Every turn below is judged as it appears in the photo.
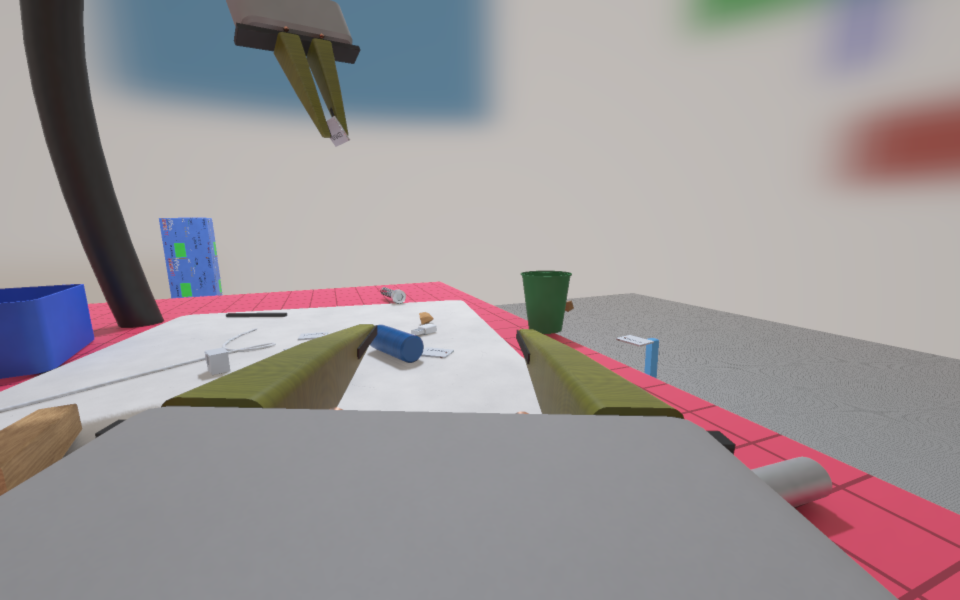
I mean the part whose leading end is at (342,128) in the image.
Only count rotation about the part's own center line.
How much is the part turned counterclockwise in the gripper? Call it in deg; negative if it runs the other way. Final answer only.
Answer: 28
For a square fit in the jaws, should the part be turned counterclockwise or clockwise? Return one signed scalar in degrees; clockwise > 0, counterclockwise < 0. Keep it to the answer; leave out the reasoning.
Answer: 28
